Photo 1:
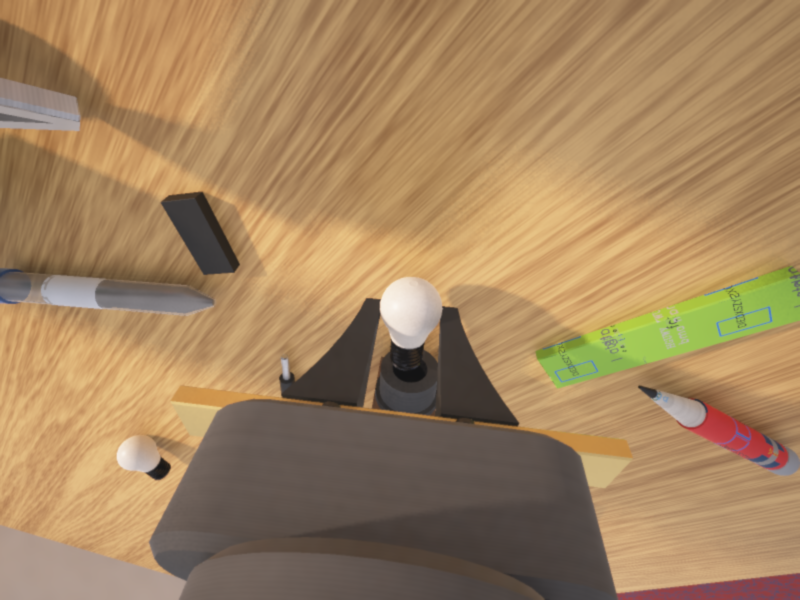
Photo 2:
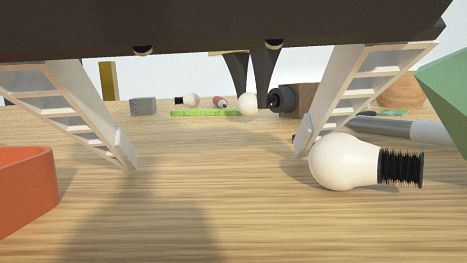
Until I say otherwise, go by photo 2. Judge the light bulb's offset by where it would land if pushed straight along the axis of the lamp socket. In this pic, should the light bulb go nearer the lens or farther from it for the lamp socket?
Farther
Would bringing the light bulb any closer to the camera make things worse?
Yes
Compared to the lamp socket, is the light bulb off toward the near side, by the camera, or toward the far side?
Toward the near side, 2.2 mm.
